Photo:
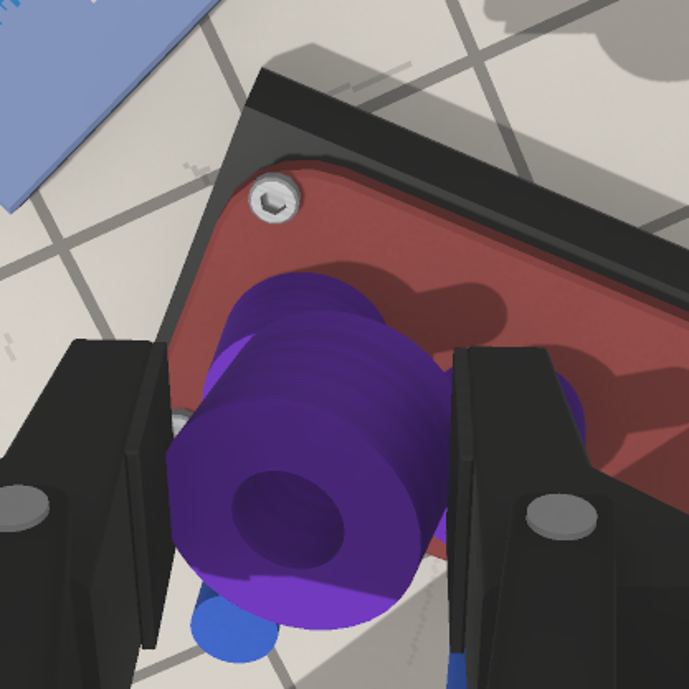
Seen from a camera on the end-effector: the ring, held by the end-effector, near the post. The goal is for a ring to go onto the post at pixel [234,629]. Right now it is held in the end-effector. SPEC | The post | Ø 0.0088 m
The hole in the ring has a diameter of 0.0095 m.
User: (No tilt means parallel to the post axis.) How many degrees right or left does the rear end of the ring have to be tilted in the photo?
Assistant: 11.3° right.

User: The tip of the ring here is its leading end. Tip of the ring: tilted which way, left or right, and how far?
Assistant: 11.3° to the right

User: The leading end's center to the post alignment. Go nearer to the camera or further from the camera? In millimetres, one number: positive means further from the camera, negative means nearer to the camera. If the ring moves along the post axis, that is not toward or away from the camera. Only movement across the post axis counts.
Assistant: +30.9

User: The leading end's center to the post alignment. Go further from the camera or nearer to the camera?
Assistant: further

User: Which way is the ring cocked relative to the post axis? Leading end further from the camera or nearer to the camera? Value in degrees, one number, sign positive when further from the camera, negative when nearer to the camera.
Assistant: -3.3

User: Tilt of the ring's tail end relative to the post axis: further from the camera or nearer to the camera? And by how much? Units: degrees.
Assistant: further, 3.3°

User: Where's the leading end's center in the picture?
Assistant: (346, 421)

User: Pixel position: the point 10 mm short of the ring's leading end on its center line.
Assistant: (308, 484)

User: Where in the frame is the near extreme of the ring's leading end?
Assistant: (371, 317)

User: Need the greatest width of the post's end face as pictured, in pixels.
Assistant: 88 px

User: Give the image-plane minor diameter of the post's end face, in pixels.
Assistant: 67 px

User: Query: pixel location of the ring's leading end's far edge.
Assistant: (323, 516)

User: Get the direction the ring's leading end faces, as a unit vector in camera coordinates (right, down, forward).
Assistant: [0.27, -0.53, 0.80]

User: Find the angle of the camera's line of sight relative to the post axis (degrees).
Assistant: 40.9°

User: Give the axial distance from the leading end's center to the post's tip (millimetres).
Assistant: 5.5 mm

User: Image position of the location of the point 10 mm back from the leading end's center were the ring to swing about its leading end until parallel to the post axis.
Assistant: (333, 486)

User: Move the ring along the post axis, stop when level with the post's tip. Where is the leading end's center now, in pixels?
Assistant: (353, 389)
